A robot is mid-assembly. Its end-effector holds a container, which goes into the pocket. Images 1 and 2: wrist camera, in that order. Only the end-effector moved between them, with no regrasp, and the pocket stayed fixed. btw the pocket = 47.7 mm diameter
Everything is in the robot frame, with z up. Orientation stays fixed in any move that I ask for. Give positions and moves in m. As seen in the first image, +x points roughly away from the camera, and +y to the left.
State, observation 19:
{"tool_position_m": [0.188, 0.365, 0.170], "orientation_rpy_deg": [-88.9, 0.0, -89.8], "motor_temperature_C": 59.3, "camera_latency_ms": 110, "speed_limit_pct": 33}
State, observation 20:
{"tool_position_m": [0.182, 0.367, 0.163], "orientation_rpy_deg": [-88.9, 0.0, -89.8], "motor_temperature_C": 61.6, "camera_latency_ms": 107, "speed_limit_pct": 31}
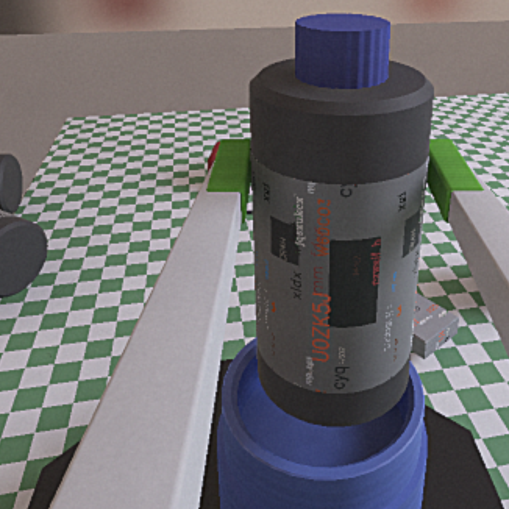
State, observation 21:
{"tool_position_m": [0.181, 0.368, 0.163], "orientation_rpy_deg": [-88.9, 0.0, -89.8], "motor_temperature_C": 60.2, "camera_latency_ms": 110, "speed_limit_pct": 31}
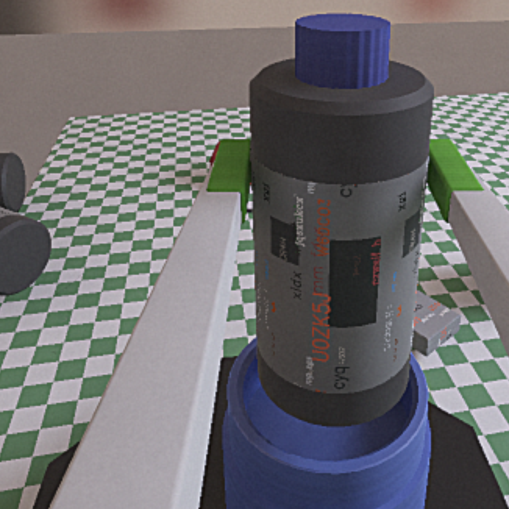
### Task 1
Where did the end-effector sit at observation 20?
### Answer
[0.182, 0.367, 0.163]
